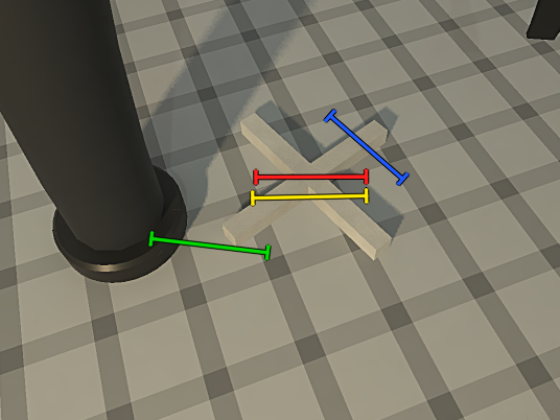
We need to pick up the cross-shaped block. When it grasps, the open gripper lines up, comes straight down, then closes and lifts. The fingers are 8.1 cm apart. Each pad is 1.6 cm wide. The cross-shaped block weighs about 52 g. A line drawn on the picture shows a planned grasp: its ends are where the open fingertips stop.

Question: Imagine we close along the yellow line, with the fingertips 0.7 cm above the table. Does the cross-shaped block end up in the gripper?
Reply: Yes.
